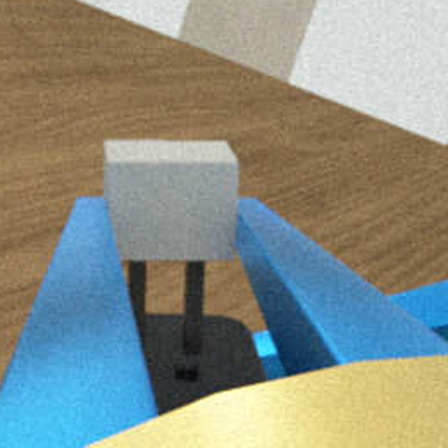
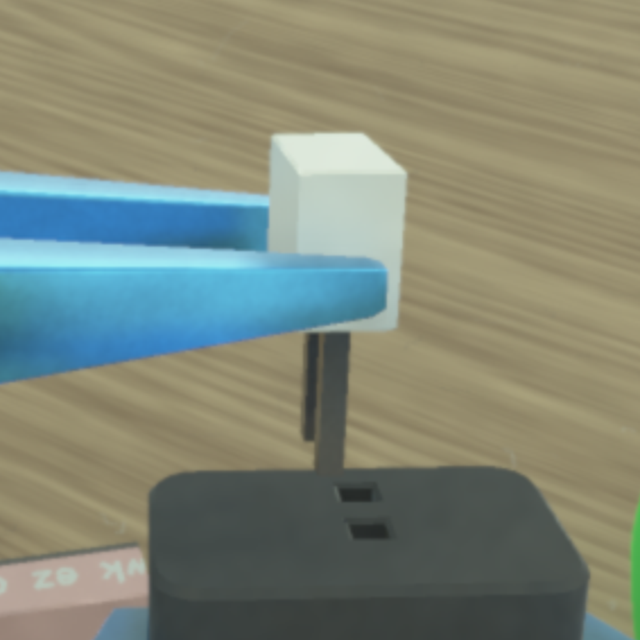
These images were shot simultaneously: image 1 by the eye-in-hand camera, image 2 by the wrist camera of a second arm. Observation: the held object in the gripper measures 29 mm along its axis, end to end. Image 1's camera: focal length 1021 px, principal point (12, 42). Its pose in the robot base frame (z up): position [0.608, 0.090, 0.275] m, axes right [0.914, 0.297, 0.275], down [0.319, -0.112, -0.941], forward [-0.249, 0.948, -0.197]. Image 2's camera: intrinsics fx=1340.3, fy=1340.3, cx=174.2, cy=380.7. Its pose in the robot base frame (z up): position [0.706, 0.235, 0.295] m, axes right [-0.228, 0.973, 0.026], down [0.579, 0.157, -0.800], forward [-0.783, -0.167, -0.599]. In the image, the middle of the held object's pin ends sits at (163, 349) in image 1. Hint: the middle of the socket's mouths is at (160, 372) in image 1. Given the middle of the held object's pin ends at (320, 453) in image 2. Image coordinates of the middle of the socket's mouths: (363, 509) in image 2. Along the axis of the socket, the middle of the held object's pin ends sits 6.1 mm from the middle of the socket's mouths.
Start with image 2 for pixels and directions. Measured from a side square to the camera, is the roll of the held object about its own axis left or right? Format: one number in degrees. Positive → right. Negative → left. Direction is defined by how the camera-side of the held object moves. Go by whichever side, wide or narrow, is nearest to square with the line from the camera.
+11
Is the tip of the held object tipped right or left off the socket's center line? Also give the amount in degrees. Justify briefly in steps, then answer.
Tip at (320, 453)
20 mm back along its center line: (330, 252)
If it were straight, that would be at (326, 252)
The difference has a component of 3.2 px right
At about 11.02 px/mm, that's 3.2 / 11.02 = 0.3 mm
Its tail end leans asin(0.3 / 20) = 1° that way, so its tip points left
Final answer: 1° left
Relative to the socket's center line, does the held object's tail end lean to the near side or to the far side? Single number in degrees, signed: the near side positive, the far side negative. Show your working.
Tip at (320, 453)
20 mm back along its center line: (330, 252)
If it were straight, that would be at (326, 252)
The difference has a component of 0.2 px to the far side
At about 2.92 px/mm, that's 0.2 / 2.92 = 0.1 mm
Its tail end leans asin(0.1 / 20) = 0° that way
Final answer: 0
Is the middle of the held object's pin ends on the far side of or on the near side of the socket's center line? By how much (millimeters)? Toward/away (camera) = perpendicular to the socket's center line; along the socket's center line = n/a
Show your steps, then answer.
Image 2: tip at (320, 453), socket at (363, 509)
Image 1: tip at (163, 349), socket at (160, 372)
Let g be the gap along the axis, d the offset away from image 2's camera, and s the offset to the right in image 2
s ≈ -4.3 mm
In image 2 it looks 5.2 mm out along the axis: 0.9 g + 0.44 d + 0.01 s = 5.2
In image 1 it looks 0.4 mm across the axis (right is positive): -1.0 d + 0.06 s = 0.4
Solving: g = 6.1 mm, d = -0.7 mm
Final answer: 0.7 mm to the near side
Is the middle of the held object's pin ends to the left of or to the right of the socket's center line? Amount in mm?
4.3 mm left
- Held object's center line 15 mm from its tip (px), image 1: (166, 249)
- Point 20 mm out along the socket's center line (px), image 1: (164, 244)
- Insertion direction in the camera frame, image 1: [0.00, 0.98, 0.22]
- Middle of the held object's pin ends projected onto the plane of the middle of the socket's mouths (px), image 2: (319, 510)
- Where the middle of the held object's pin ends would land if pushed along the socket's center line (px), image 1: (162, 388)
